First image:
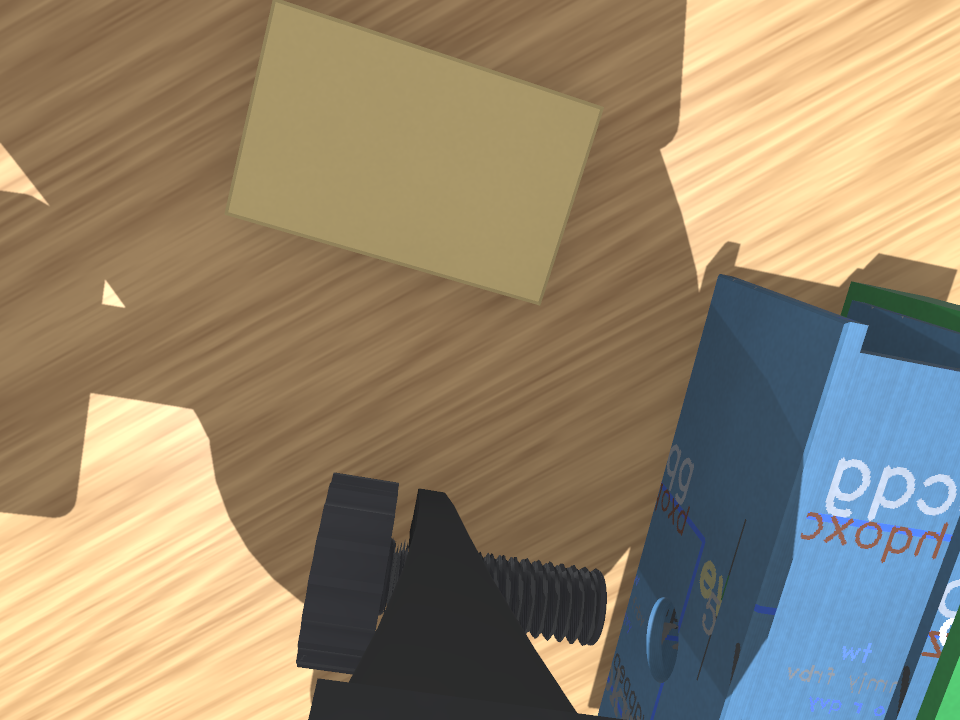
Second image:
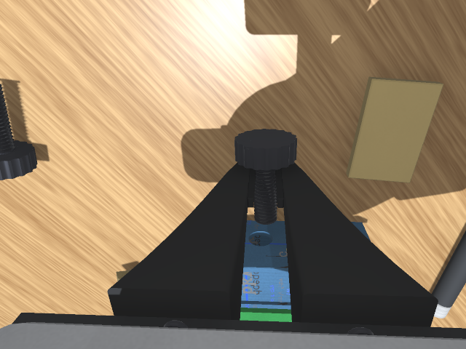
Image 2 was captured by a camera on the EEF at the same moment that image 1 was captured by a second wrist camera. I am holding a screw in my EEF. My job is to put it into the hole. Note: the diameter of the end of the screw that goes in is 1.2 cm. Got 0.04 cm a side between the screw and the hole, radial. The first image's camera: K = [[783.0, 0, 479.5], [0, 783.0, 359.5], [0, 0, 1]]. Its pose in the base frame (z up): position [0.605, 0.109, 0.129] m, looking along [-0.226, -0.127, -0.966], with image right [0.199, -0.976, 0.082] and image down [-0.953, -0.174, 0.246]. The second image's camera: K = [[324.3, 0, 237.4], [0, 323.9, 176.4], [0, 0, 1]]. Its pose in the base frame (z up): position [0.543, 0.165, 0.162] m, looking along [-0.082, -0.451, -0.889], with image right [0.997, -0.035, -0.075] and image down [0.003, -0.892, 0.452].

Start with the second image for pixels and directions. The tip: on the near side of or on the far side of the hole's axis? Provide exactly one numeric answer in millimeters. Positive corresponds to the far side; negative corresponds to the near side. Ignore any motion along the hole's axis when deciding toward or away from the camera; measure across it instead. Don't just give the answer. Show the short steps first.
The second image: tip at (265, 218), hole at (260, 238)
The first image: tip at (596, 607), hole at (661, 639)
Let g be the gap along the axis, d the offset away from the second image's camera, and s the offset to the right in the second image
s ≈ 2.6 mm
In the second image it looks 10.0 mm out along the axis: 0.79 g + 0.61 d - 0.01 s = 10.0
In the first image it looks -3.4 mm across the axis (down is positive): -0.51 d - 0.86 s = -3.4
Solving: g = 10.9 mm, d = 2.3 mm
Answer: 2.3
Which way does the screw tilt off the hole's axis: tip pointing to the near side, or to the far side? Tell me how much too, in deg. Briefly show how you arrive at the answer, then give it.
If it were straight, the screw would be seen about 56° from end-on
It's seen about 57° from end-on
Its back end leans 57 - 56 = 1° to the far side, so its tip points to the near side
Answer: Near side, 1 degree
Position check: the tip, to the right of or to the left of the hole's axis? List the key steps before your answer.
Tip at (265, 218), hole at (260, 238)
Gap along the axis ≈ 10.9 mm
Pushed straight in, it lands at (265, 235)
Its miss has a component of 4.9 px right
Scale that way ≈ 1.89 px/mm
Offset = 4.9 / 1.89 = 2.6 mm
Answer: Right
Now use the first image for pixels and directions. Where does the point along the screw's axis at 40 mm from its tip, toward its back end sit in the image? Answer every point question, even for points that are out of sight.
(343, 570)
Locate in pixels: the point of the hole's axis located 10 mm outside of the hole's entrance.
(600, 630)
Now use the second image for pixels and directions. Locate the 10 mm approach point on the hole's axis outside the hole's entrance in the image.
(260, 222)
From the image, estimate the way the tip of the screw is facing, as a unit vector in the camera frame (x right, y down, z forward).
[0.04, 0.90, 0.43]
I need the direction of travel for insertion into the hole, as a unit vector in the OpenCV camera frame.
[0.03, 0.89, 0.45]
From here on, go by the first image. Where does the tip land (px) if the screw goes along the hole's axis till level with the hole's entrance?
(661, 616)
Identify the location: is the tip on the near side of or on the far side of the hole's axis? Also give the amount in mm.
Far side, 0.6 mm
